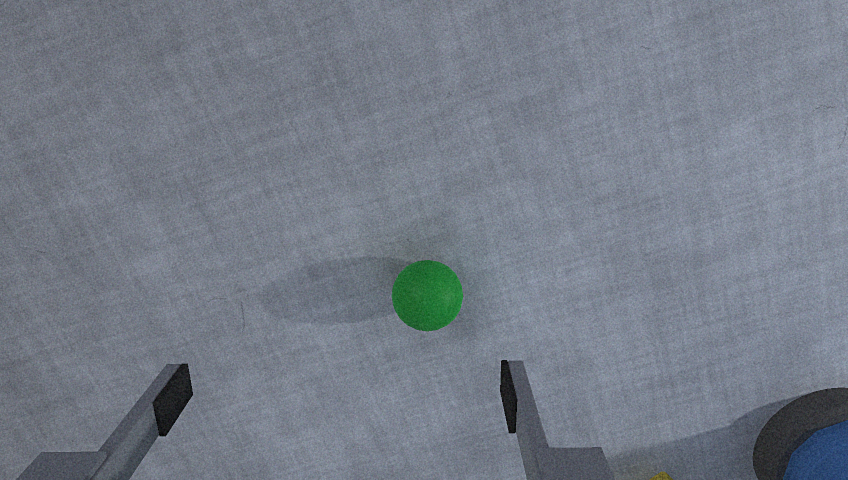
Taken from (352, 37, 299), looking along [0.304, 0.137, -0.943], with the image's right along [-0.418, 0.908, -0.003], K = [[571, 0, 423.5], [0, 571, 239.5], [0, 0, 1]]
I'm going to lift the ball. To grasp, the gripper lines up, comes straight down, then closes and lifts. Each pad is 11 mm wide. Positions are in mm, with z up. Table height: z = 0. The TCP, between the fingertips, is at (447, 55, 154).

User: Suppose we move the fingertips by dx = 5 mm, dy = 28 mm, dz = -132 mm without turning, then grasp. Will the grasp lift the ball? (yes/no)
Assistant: no

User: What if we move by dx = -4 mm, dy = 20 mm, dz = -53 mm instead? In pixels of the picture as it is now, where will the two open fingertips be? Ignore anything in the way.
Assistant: (297, 312) and (534, 310)
